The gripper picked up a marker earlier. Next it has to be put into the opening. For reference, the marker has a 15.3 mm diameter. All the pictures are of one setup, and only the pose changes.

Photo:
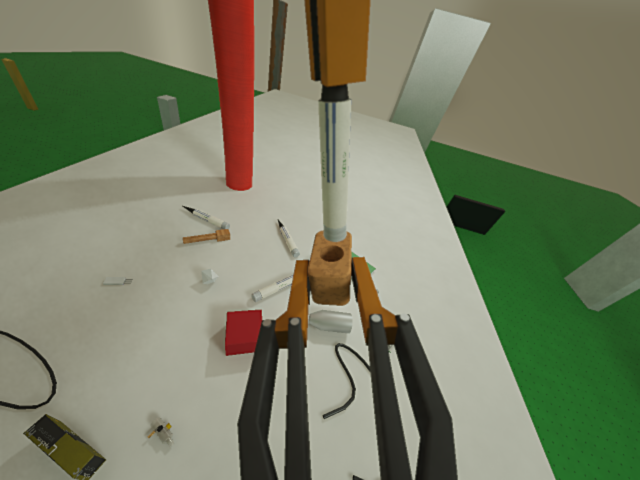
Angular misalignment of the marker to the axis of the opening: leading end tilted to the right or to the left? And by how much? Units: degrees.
1.6° left
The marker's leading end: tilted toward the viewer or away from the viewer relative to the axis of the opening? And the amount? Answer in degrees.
0.1° away
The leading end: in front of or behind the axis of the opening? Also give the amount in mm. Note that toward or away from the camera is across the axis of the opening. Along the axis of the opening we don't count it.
1.6 mm behind
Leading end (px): (334, 235)
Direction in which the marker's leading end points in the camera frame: [0.05, 0.76, 0.64]

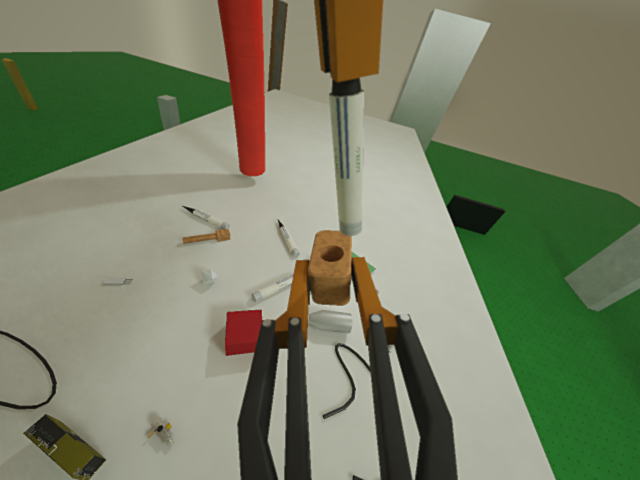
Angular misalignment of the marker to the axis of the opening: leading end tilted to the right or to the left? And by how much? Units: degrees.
2.3° right
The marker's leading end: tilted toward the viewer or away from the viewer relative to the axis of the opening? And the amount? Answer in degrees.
4.8° away
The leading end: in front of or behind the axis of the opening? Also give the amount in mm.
3.8 mm behind
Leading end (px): (350, 229)
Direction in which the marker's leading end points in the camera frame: [0.13, 0.71, 0.70]
